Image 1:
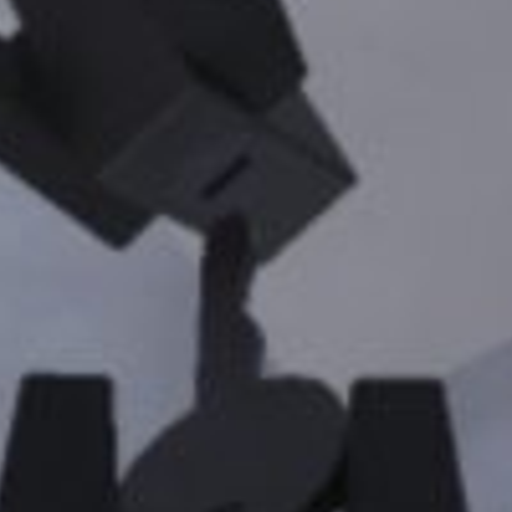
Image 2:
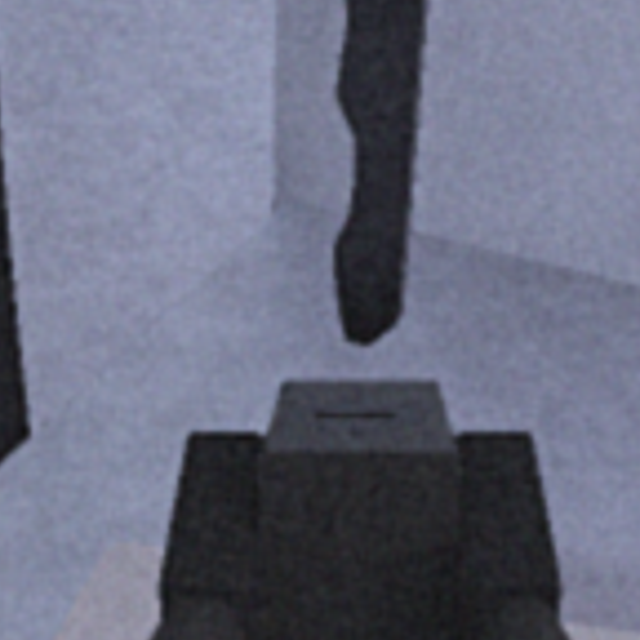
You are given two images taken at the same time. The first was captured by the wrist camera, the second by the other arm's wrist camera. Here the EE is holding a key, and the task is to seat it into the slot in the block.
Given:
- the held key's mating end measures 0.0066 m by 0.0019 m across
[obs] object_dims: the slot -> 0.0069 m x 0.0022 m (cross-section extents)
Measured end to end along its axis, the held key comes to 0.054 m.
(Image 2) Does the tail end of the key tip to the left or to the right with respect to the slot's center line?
Right
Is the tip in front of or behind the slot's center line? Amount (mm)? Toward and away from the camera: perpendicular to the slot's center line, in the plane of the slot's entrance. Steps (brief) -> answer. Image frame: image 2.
Image 2: tip at (360, 337), slot at (356, 415)
Image 1: tip at (235, 218), slot at (226, 177)
Let g be the gap along the axis, d the offset away from image 2's camera, and s the offset to the right in image 2
s ≈ 0.3 mm
In image 2 it looks 6.5 mm out along the axis: 0.98 g + 0.22 d = 6.5
In image 1 it looks 4.2 mm out along the axis: 0.78 g + 0.58 d + 0.24 s = 4.2
Solving: g = 7.2 mm, d = -2.6 mm
So: 2.6 mm in front
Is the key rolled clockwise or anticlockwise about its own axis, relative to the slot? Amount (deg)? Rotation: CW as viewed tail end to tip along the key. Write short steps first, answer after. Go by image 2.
Across its tip, its midline runs from (348, 335) to (371, 340)
Matched to the slot, that would run from (348, 337) to (372, 338)
So it's rolled about 16° clockwise
So: 16° clockwise
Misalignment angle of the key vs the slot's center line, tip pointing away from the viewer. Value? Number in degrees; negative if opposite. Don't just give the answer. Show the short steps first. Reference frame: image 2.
If it were straight, the key would be seen about 81° from end-on
It's seen about 51° from end-on
Its tail end leans 81 - 51 = 30° toward the viewer, so its tip points away from the viewer
So: 30
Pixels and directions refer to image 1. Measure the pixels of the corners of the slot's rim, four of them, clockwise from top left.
(197, 194), (242, 152), (254, 159), (210, 200)
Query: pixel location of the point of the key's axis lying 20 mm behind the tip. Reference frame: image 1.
(234, 323)
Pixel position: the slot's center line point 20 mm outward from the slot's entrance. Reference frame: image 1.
(301, 313)
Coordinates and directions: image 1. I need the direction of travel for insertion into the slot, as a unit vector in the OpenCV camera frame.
[-0.37, -0.63, 0.68]
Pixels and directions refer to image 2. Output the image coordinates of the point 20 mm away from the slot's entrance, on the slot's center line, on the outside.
(356, 184)
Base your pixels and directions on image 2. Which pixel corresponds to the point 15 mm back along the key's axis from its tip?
(369, 187)
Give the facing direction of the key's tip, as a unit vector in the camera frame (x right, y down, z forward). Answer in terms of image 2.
[-0.05, 0.86, 0.50]
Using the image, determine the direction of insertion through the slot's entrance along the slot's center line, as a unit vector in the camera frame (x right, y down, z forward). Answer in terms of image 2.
[0.00, 1.00, 0.01]
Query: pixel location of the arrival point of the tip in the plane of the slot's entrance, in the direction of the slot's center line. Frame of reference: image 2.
(360, 422)
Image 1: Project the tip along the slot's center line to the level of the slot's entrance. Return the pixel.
(209, 171)
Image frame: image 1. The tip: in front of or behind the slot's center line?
In front
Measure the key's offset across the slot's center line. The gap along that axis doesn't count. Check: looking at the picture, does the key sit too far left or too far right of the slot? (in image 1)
Too far left
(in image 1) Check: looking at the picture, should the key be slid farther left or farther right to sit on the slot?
Farther right
